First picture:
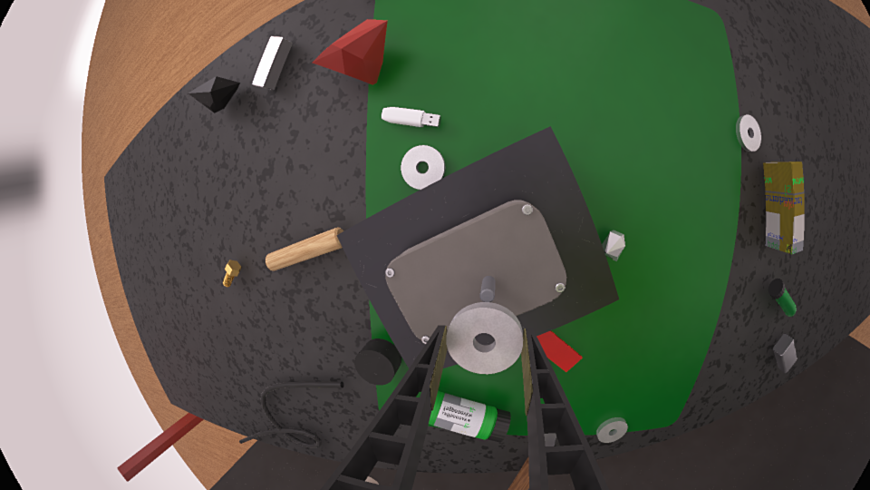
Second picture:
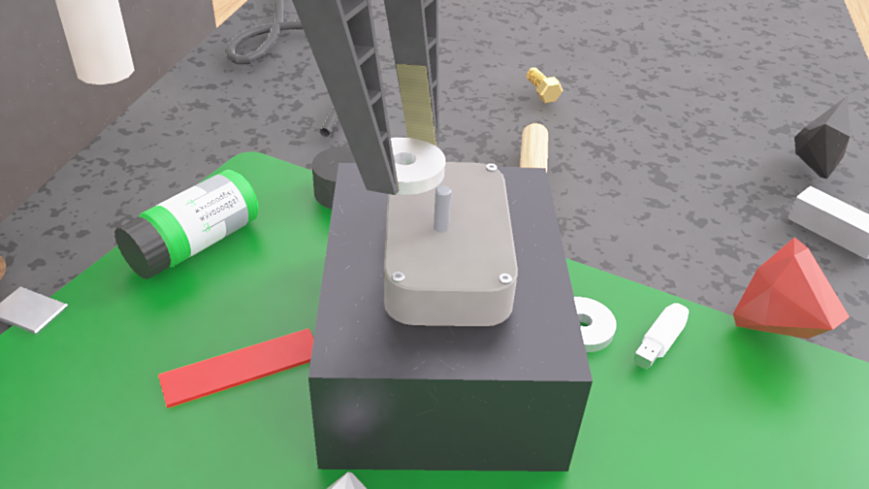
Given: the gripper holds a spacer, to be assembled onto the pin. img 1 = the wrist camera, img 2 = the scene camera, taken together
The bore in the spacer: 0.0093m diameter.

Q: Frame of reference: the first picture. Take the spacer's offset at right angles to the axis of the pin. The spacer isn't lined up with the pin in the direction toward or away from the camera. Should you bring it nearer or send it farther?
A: Nearer
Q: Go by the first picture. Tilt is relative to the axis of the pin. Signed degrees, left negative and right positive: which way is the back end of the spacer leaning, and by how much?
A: -1.8°
